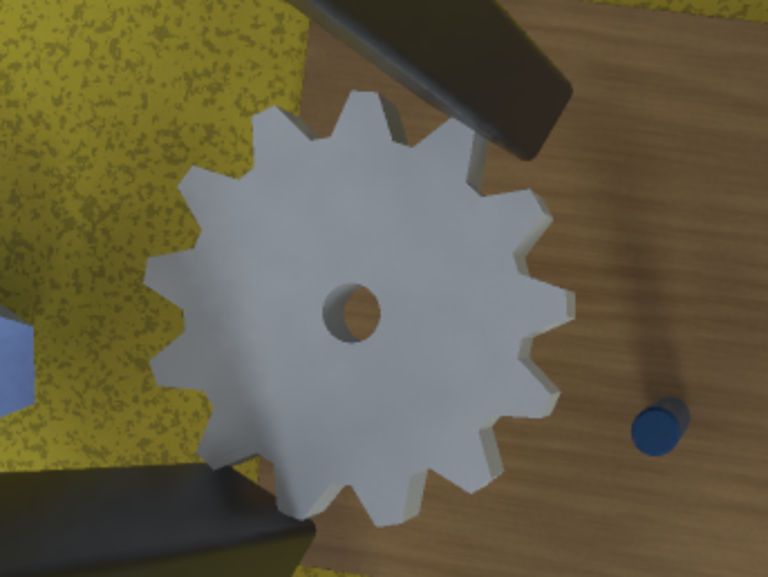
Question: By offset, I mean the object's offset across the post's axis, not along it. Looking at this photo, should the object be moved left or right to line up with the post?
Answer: It should be moved right.
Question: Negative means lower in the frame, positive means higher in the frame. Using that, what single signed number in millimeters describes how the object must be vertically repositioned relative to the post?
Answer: -12.8 mm
